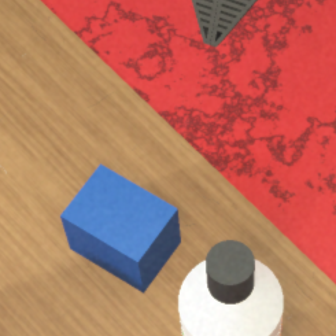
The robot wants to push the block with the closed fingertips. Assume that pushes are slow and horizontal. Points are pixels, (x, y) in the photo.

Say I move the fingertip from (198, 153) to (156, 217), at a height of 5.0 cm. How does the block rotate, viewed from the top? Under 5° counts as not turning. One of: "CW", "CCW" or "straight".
CW
